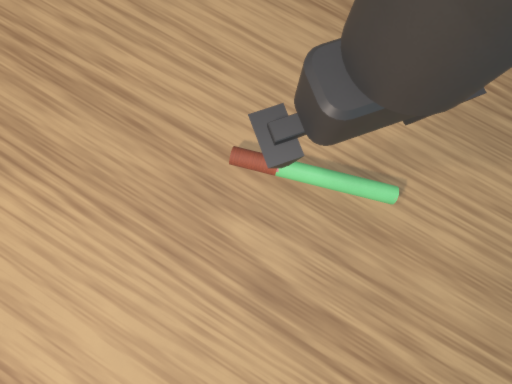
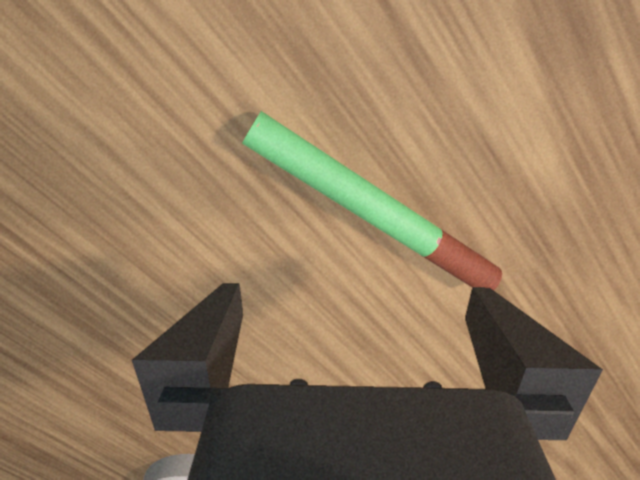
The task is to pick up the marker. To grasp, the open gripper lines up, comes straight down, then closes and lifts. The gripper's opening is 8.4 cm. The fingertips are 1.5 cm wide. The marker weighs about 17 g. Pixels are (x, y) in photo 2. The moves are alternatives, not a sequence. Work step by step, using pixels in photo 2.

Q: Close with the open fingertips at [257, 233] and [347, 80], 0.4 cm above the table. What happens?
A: Way in: clear.
The fingers overlap it by 1.2 cm from their tips.
Width at the pads: 1.5 cm
Once gripped, the pads press on it head-on.
Weight: about 17 g
Center of mass: [382, 211], 4.5 cm horizontally from the middle of where it's gripped
The pads can hold that.
Answer: It's held firmly, and lifts cleanly.

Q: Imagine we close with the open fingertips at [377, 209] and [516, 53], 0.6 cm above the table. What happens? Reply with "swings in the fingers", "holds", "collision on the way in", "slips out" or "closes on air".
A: Way in: a finger hits the marker at [368, 212].
Answer: collision on the way in

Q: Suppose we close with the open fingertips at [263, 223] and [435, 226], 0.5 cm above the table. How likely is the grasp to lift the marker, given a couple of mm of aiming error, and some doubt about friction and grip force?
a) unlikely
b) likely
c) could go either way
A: Way in: a finger hits the marker at [438, 248].
Answer: a

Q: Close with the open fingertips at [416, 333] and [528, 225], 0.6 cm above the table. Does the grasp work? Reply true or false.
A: Way in: clear.
The fingers overlap it by 1.0 cm from their tips.
Width at the pads: 1.6 cm
Once gripped, the pads press on it head-on.
Weight: about 17 g
Center of mass: [382, 211], 6.4 cm horizontally from the middle of where it's gripped
The pads can hold that.
Answer: true

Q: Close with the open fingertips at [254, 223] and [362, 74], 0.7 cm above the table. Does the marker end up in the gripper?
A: Way in: clear.
The fingers overlap it by 0.9 cm from their tips.
Width at the pads: 1.5 cm
Once gripped, the pads press on it head-on.
Weight: about 17 g
Center of mass: [382, 211], 4.5 cm horizontally from the middle of where it's gripped
The pads can hold that.
Answer: Yes

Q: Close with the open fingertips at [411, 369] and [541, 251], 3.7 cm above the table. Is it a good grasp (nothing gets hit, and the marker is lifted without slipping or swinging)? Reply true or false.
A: Way in: clear.
Between the pads: nothing. They close 2.1 cm short of it.
Answer: false

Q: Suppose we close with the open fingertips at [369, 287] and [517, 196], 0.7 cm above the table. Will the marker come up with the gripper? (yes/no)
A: Way in: clear.
The fingers overlap it by 0.9 cm from their tips.
Width at the pads: 2.0 cm
Once gripped, the pads press on it head-on.
Weight: about 17 g
Center of mass: [382, 211], 3.3 cm horizontally from the middle of where it's gripped
The pads can hold that.
Answer: yes

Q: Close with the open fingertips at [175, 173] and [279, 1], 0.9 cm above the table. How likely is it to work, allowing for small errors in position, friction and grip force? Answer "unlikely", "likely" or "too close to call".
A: Way in: clear.
Between the pads: nothing. They close 0.8 cm to the side of it.
Answer: unlikely
